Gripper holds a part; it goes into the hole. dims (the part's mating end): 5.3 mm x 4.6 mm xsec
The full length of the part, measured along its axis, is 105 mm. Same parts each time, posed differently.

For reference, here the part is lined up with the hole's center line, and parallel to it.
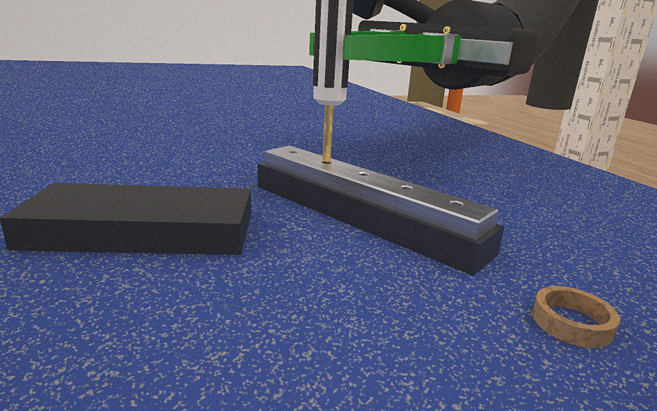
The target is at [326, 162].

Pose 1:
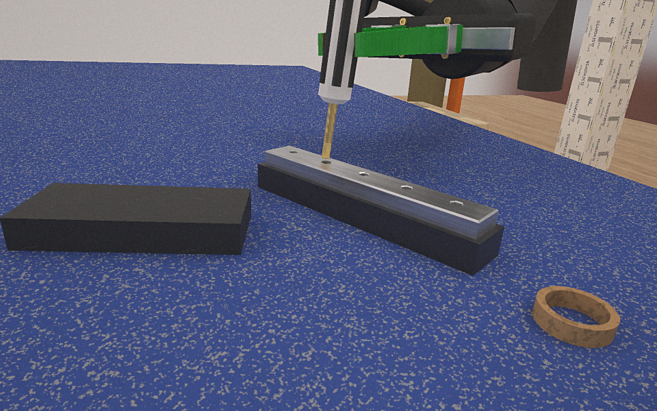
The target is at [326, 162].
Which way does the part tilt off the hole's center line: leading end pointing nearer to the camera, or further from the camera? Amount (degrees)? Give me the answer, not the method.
0°
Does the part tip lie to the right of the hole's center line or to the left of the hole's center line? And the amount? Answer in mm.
1 mm left
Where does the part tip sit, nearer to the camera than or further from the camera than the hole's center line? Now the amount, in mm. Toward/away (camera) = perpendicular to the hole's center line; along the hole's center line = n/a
4 mm further
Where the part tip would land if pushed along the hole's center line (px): [325, 160]

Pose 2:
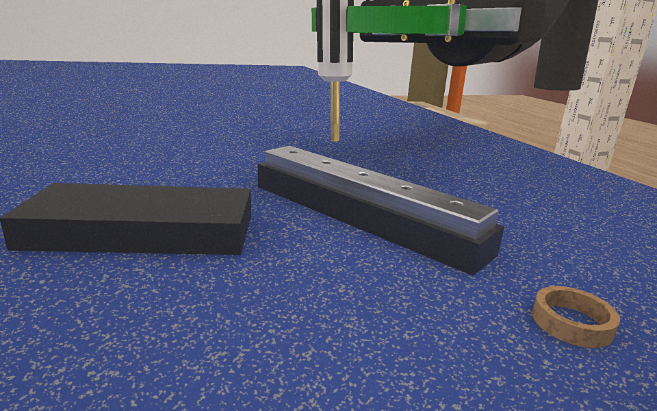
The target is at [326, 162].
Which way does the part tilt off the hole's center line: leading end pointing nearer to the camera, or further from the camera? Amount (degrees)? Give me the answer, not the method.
0°
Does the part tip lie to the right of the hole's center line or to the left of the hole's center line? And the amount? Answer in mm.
4 mm right
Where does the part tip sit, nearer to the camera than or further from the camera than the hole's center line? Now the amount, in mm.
3 mm nearer
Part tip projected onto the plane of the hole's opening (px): [333, 163]

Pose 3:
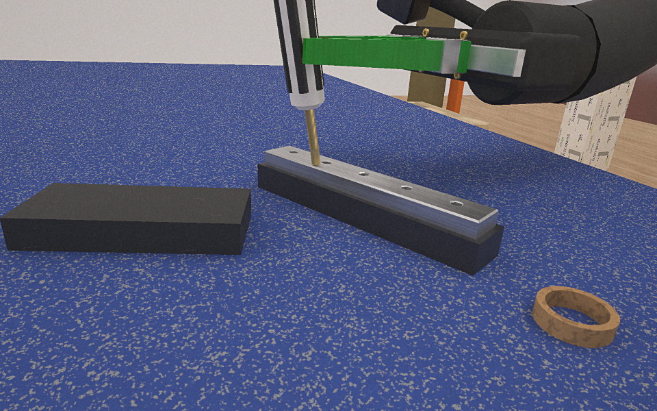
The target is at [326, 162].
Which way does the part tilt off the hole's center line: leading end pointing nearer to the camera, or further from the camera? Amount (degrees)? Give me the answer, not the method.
6° further
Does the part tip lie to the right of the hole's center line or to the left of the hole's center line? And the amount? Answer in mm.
6 mm left
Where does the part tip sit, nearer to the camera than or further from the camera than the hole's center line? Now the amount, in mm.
6 mm nearer
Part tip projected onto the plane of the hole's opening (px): [316, 164]

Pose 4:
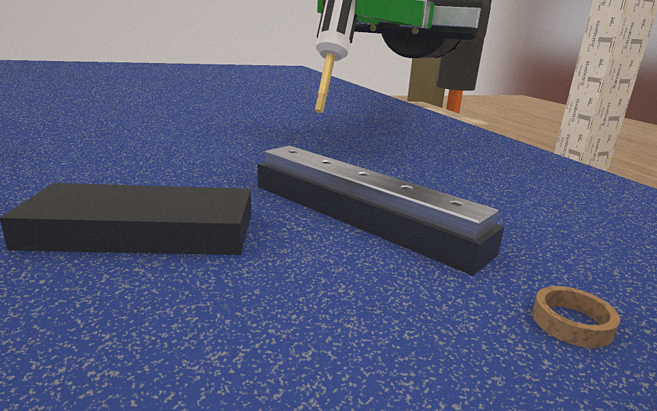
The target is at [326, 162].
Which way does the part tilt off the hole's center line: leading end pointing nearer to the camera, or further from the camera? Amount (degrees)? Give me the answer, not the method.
30° nearer
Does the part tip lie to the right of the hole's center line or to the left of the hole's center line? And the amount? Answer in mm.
6 mm left
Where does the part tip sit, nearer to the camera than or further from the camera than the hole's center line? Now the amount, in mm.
5 mm nearer
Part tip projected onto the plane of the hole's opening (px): [316, 164]

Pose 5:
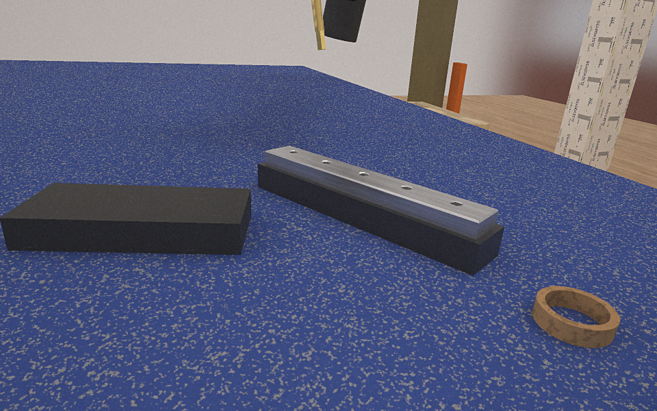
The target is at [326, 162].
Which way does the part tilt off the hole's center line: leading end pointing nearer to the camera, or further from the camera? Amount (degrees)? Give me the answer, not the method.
3° nearer
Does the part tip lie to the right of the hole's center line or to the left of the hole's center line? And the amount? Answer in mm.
6 mm left
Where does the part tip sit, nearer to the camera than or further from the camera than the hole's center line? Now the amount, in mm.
10 mm further
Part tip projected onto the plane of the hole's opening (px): [317, 157]

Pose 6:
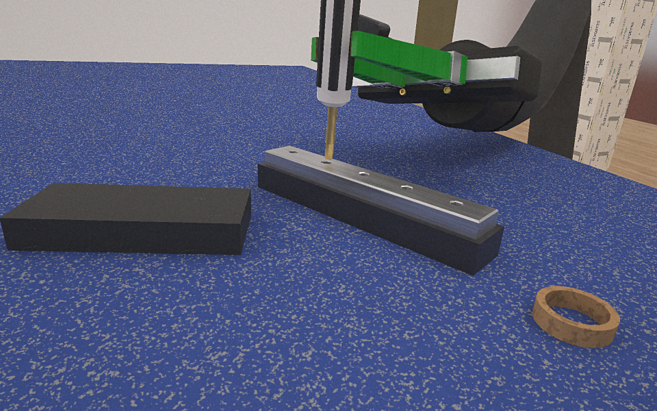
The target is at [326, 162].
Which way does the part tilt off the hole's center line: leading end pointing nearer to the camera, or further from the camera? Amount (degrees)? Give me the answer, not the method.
9° further
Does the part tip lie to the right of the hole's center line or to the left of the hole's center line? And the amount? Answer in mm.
1 mm right
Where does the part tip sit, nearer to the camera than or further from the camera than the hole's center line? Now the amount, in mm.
0 mm
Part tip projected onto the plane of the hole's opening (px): [328, 162]

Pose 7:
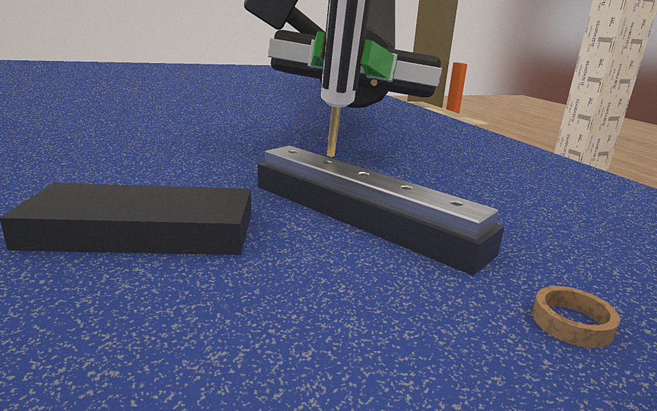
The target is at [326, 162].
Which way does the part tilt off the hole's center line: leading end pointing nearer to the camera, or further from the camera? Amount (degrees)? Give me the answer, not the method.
15° further
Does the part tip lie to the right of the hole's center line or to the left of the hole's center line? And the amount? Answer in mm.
2 mm right
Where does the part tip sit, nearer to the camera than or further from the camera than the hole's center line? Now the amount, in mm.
3 mm further
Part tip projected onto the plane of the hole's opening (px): [330, 161]
